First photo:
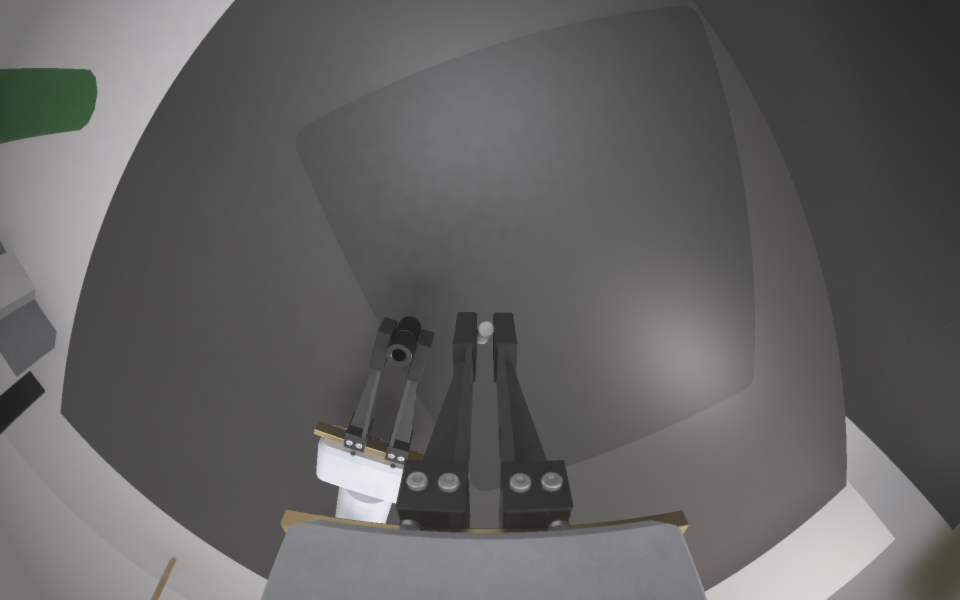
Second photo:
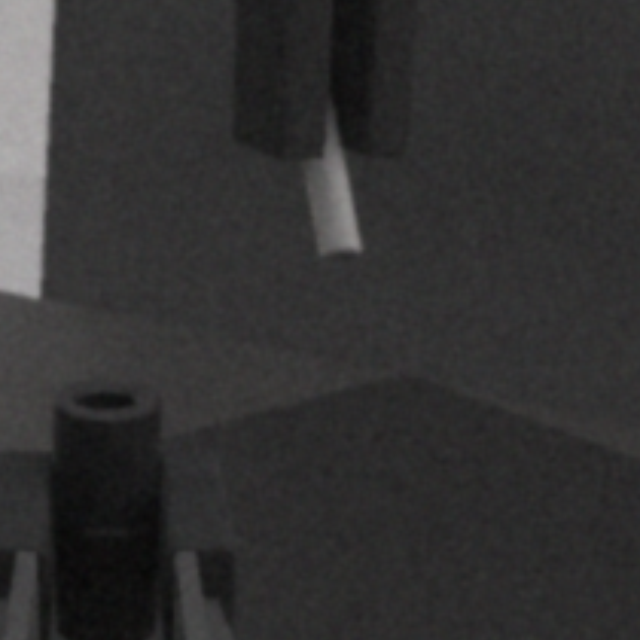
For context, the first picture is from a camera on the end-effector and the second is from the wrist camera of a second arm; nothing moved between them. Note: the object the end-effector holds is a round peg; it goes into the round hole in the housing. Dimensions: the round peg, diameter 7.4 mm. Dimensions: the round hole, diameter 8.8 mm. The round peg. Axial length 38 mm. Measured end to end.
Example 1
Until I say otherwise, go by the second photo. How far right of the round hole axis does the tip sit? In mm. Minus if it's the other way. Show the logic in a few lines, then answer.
Tip at [341, 257], round hole at [106, 397]
Gap along the axis ≈ 12.9 mm
Pushed straight in, it lands at [337, 325]
Its miss has a component of 226.6 px right
Scale that way ≈ 6.02 px/mm
Offset = 226.6 / 6.02 = 37.6 mm
Answer: 37.6

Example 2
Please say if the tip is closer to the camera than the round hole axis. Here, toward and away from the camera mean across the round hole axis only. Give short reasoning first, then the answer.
The second photo: tip at [341, 257], round hole at [106, 397]
The first photo: tip at [481, 337], round hole at [398, 356]
Let g be the gap along the axis, d the offset away from the second photo's camera, and s the offset to the right in the second photo
s ≈ 37.6 mm
In the second photo it looks 25.0 mm out along the axis: 0.93 g + 0.36 d - 0.04 s = 25.0
In the first photo it looks -25.9 mm out along the axis: 0.55 g - 0.84 d + 0.02 s = -25.9
Solving: g = 12.9 mm, d = 40.2 mm
Answer: no

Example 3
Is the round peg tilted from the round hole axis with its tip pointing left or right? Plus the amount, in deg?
right, 10 degrees

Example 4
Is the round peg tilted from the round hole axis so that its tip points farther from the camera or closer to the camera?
closer
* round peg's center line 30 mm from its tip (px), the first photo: [485, 330]
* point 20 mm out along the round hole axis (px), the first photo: [391, 373]
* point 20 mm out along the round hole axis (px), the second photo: [106, 269]
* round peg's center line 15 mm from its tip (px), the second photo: [326, 180]
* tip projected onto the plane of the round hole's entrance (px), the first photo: [481, 327]

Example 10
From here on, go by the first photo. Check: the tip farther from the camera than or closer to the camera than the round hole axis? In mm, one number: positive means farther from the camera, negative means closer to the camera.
-32.1

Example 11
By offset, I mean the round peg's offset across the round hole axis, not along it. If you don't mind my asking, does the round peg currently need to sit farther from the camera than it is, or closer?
farther

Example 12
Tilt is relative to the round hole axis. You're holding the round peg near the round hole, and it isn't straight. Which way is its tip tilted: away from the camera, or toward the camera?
away

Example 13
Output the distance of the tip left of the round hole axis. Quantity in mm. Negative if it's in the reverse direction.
-44.9

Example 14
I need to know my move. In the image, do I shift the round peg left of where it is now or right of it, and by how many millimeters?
Left of it, 44.9 mm
